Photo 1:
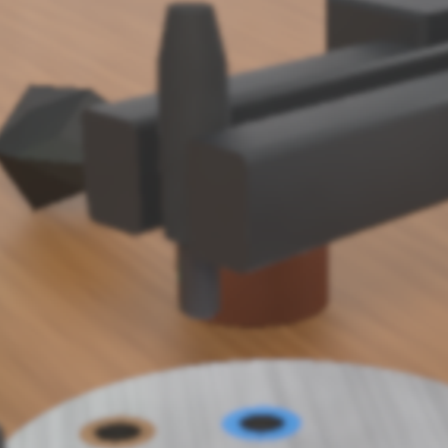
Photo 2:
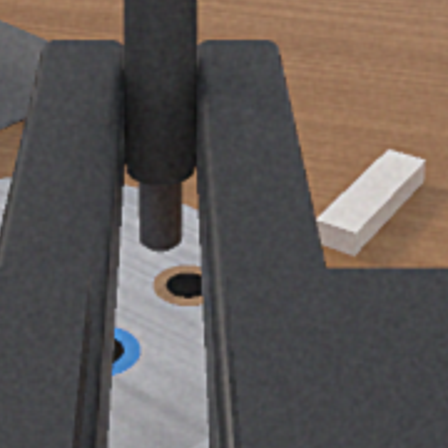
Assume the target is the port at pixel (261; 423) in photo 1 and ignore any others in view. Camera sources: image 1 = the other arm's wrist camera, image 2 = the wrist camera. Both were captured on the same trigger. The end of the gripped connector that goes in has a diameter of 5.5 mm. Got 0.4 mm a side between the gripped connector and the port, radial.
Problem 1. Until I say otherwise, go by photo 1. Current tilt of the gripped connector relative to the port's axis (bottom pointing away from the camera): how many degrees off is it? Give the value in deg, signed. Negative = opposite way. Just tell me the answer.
0.0
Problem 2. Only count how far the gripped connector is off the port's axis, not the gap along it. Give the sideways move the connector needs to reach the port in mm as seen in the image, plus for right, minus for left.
+7.6 mm
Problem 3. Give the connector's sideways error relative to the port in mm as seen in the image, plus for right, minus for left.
-7.6 mm
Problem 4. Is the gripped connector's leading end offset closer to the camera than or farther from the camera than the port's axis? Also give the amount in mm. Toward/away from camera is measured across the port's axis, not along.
3.6 mm farther
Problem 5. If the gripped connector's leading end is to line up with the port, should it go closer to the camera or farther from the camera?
closer
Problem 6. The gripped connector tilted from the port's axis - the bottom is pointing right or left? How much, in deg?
0.0°
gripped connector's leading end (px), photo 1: (200,314)
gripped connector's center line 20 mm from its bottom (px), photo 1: (195,166)
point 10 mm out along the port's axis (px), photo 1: (260,354)
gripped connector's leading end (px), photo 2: (160,243)
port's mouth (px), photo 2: (100,350)
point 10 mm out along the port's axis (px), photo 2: (98,286)
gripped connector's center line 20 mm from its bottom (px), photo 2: (160,102)
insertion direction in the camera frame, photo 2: [0.00, 0.92, 0.39]
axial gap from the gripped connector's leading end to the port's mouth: 14.3 mm
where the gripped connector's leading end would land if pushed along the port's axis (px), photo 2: (160,336)
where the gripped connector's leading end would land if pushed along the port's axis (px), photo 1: (203,413)
